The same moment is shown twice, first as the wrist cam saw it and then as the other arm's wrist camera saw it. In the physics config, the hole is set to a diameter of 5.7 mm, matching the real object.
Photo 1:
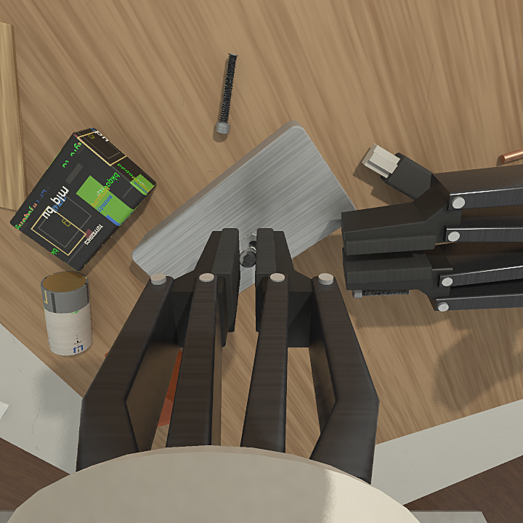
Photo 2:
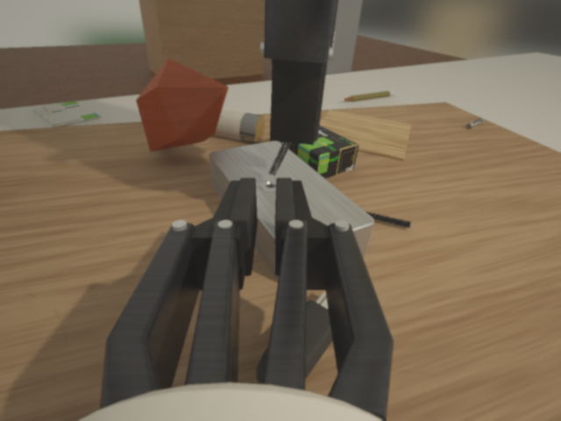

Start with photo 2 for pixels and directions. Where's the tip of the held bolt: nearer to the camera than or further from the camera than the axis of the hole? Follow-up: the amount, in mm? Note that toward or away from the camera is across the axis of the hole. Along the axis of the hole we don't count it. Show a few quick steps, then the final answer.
Photo 2: tip at (271, 173), hole at (270, 184)
Photo 1: tip at (251, 251), hole at (253, 245)
Let g be the gap along the axis, d the offset away from photo 2's camera, and s the offset to the right in photo 2
s ≈ 0.4 mm
In photo 2 it looks 6.6 mm out along the axis: 0.86 g + 0.51 d = 6.6
In photo 1 it looks -1.0 mm across the axis (right is positive): -0.98 d - 0.22 s = -1.0
Solving: g = 7.1 mm, d = 0.9 mm
Final answer: Further, 0.9 mm
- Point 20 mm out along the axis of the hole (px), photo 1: (252, 263)
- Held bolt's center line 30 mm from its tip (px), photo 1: (248, 257)
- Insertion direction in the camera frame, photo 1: [0.00, -0.47, 0.88]
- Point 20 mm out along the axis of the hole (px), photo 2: (271, 155)
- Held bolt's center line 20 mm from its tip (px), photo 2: (285, 146)
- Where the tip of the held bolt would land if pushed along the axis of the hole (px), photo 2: (271, 184)
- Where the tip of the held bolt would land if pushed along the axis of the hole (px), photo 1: (252, 245)

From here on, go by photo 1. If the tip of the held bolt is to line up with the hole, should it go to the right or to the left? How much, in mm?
Right, 1.0 mm

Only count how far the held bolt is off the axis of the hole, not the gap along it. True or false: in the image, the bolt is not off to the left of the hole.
False
